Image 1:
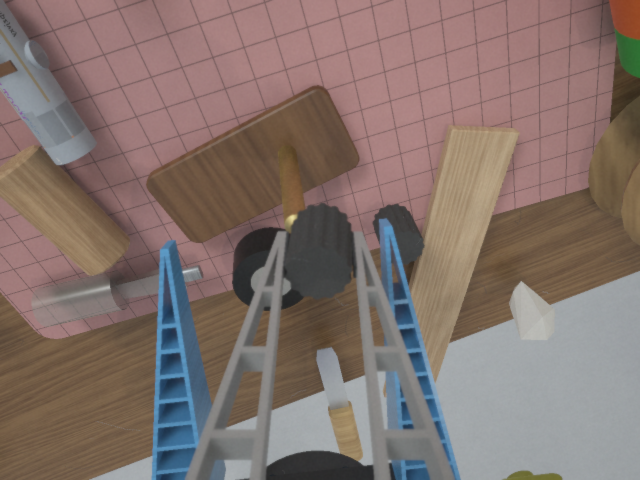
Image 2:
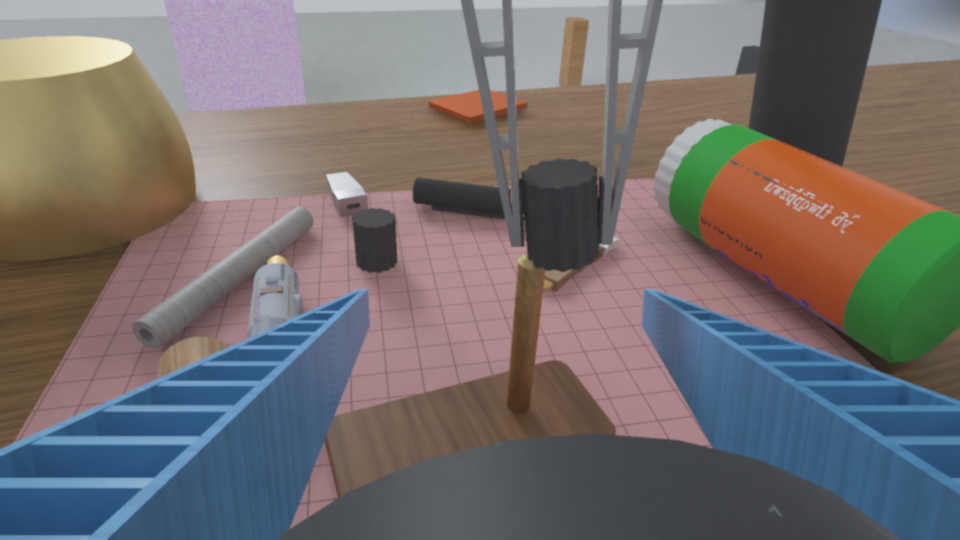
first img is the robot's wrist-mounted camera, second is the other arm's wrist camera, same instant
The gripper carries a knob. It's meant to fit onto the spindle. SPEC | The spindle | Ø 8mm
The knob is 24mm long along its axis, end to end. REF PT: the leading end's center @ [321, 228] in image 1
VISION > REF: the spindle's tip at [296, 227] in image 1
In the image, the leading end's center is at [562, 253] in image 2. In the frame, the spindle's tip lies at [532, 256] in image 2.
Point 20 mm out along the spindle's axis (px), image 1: [301, 264]
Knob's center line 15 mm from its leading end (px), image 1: [319, 255]
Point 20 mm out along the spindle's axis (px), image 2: [539, 191]
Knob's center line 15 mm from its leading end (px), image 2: [560, 204]
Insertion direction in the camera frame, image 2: [-0.04, 0.84, 0.54]
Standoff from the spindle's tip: 1.6 mm
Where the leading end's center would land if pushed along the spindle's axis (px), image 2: [562, 258]
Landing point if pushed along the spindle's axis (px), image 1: [321, 226]

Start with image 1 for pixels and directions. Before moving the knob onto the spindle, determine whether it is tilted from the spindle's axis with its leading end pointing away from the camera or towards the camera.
Away

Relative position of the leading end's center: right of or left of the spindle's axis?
Right

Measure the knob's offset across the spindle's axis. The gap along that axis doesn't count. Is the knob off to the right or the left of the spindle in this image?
The right

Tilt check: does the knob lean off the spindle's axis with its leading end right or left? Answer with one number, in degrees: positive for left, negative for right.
-9

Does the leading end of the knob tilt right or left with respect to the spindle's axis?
Right
